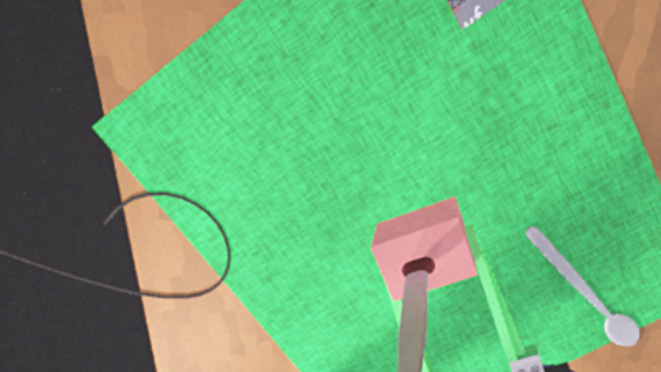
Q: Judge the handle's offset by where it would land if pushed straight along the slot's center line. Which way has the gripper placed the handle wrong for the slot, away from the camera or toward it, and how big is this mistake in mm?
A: Away from the camera, 1.5 mm.

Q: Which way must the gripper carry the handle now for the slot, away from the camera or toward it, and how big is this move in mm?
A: Toward the camera, 1.5 mm.
